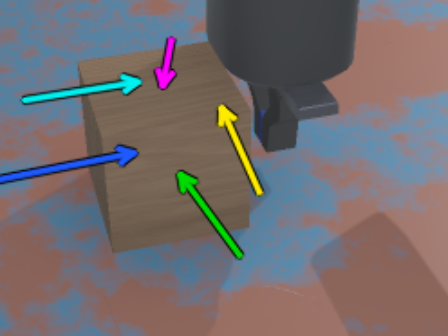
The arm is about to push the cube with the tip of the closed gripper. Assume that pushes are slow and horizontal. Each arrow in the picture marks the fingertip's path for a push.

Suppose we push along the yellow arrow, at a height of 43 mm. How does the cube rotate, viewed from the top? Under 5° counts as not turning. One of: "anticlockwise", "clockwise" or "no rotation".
anticlockwise
